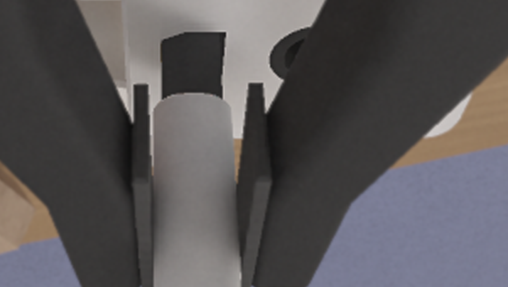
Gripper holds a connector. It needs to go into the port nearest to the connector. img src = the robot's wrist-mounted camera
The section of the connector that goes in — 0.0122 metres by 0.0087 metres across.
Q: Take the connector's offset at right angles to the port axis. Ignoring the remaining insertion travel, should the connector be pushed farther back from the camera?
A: Yes.

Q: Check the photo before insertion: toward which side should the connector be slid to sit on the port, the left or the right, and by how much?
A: The right, 1 mm
